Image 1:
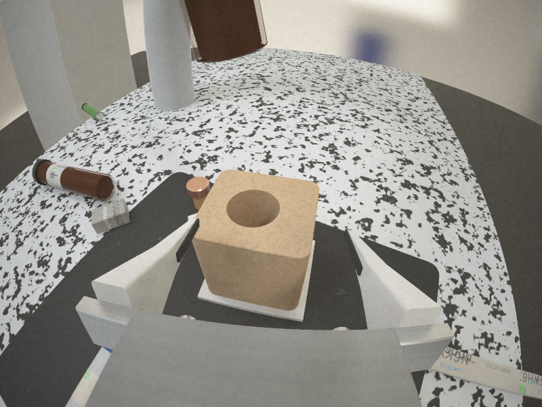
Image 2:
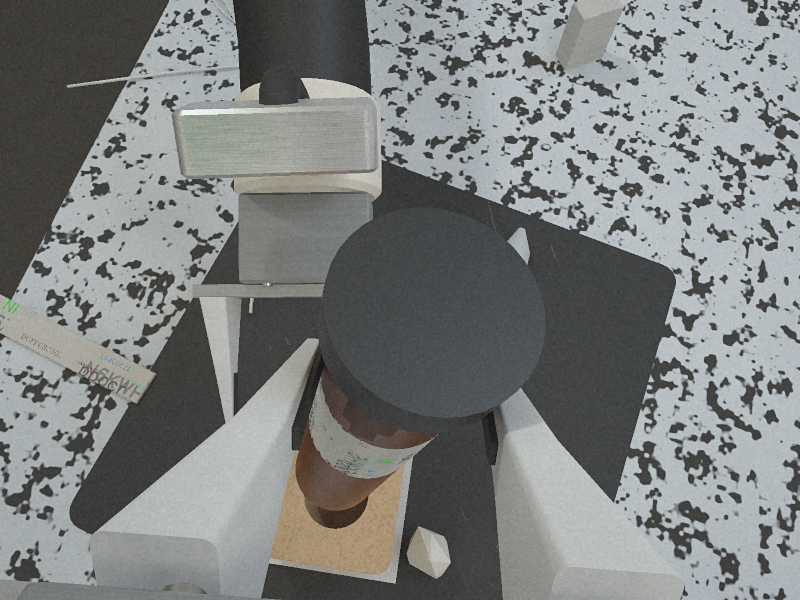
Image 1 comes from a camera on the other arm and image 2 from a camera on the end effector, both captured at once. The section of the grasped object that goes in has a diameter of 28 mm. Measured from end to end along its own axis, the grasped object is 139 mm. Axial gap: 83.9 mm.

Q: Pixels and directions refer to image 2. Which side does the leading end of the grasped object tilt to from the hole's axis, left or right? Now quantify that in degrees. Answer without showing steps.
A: left, 10 degrees
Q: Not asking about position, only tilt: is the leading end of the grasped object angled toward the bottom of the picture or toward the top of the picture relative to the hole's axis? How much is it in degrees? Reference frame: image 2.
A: down, 3 degrees
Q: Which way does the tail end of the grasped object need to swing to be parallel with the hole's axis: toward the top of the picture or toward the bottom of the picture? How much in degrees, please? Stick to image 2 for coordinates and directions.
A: down, 3 degrees
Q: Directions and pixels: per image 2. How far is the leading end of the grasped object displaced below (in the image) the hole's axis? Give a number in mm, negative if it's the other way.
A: -2
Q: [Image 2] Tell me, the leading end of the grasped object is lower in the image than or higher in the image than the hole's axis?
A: higher
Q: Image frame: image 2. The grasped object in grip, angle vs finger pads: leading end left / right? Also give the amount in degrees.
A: left, 10 degrees
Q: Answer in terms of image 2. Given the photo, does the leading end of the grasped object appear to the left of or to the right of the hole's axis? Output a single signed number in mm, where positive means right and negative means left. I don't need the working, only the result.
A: 6
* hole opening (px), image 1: [253, 207]
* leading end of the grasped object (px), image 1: [231, 51]
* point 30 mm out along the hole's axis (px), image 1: [251, 162]
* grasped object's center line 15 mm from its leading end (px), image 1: [222, 15]
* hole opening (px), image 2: [336, 494]
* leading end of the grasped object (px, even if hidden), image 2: [336, 468]
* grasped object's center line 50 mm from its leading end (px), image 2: [356, 436]
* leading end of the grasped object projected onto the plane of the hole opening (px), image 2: [349, 490]
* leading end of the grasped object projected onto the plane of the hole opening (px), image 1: [241, 209]
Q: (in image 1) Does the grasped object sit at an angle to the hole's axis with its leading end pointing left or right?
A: right
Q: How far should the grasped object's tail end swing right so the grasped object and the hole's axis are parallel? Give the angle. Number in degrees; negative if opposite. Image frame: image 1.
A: 11
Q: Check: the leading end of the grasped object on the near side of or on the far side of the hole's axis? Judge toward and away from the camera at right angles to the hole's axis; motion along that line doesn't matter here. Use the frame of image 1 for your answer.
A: near side
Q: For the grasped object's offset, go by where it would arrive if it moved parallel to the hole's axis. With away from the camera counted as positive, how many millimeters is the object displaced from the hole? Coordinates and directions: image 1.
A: -1 mm
